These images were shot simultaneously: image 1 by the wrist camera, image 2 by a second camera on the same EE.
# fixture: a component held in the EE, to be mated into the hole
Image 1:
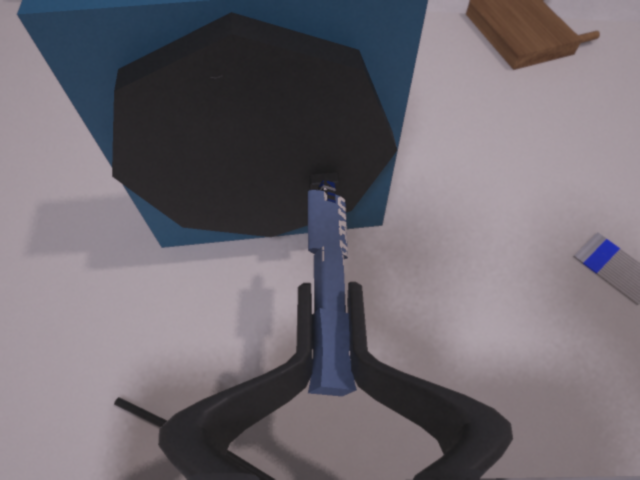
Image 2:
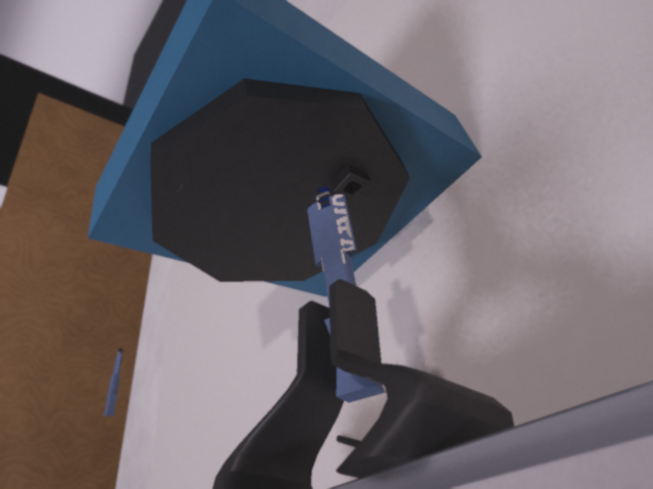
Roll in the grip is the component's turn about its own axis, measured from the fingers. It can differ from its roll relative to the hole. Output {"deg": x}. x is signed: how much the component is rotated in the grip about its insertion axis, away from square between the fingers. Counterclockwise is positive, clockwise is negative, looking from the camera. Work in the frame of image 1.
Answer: {"deg": -26}

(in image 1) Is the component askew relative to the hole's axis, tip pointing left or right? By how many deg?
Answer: 6° right
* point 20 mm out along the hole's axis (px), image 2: (369,238)
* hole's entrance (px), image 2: (352,188)
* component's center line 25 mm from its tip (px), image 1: (328,258)
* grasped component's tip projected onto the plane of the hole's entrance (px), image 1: (324,165)

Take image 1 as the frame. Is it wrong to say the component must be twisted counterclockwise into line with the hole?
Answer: No

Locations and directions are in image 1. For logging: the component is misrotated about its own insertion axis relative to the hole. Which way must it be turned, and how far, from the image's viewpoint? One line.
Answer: counterclockwise 26 degrees

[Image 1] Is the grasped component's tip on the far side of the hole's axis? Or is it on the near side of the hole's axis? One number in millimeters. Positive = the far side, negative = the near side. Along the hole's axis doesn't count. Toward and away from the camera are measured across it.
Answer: -12.4

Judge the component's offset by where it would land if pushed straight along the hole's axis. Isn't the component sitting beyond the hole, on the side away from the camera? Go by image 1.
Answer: No
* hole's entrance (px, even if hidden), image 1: (325,191)
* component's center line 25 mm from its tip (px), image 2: (336,262)
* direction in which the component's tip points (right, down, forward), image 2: [-0.14, -0.81, 0.57]
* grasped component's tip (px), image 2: (323,187)
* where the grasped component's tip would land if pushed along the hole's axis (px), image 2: (319,174)
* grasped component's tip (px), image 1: (326,180)
